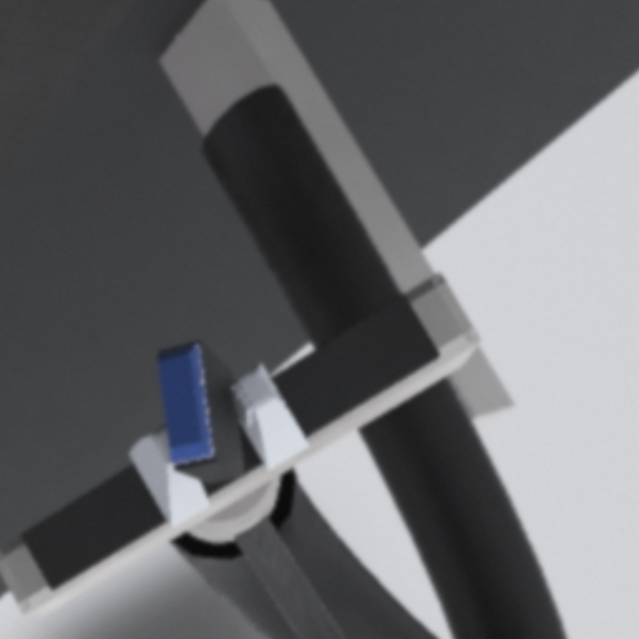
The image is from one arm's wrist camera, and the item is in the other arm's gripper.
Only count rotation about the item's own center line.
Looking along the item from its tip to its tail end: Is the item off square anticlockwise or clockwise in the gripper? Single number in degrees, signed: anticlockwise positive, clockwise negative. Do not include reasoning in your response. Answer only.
-21.8
